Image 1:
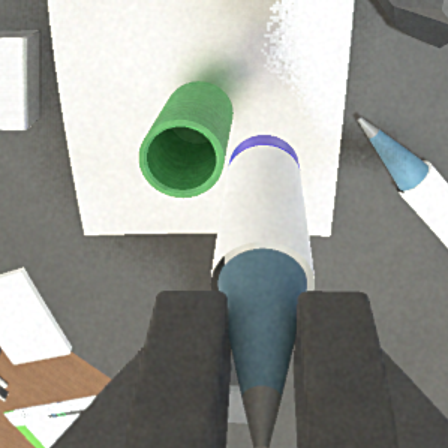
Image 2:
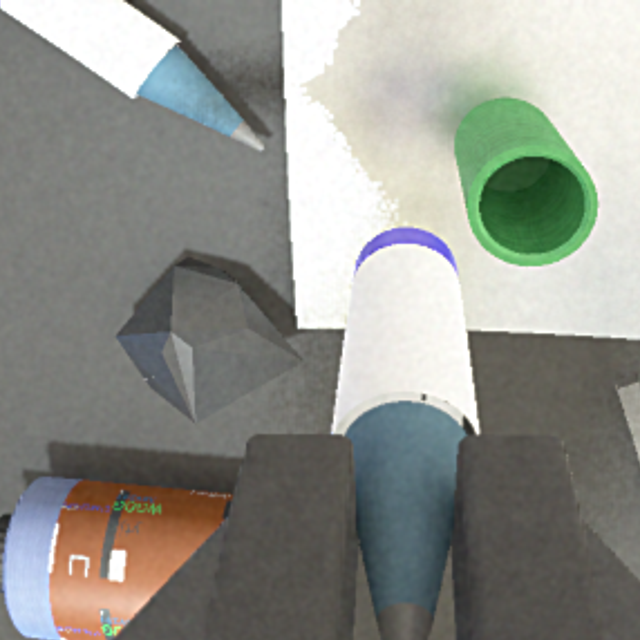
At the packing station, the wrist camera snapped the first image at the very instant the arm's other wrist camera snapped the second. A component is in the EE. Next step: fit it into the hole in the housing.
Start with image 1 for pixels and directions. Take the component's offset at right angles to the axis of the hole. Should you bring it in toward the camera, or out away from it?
Out away from it

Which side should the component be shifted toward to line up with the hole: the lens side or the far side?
the far side

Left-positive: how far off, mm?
-22.6 mm
